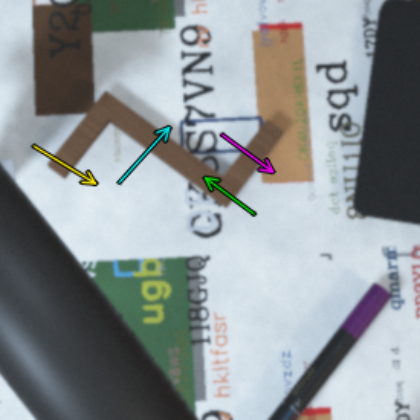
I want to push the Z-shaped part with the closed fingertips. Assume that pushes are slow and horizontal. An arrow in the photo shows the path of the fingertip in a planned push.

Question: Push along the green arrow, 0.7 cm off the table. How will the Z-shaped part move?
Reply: It slides along with almost no turn.
